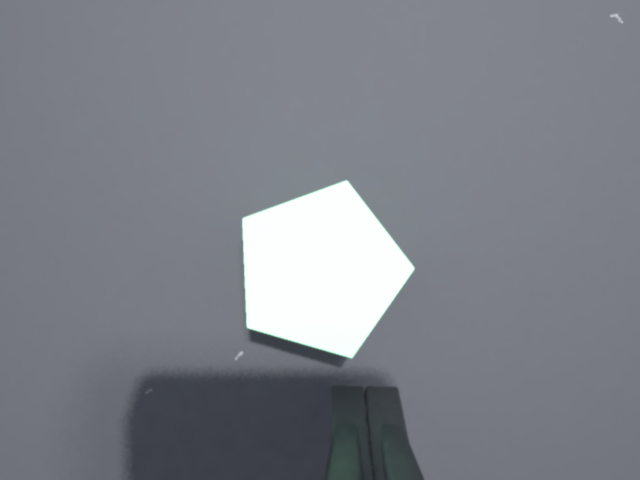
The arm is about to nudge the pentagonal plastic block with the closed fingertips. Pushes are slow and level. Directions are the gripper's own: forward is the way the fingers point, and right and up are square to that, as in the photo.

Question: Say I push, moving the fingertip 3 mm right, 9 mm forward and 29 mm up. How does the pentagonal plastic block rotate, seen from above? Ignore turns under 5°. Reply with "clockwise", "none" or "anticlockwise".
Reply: anticlockwise

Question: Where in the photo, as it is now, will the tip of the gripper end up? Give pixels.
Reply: (377, 285)

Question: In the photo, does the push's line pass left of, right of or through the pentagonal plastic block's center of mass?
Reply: Right of it
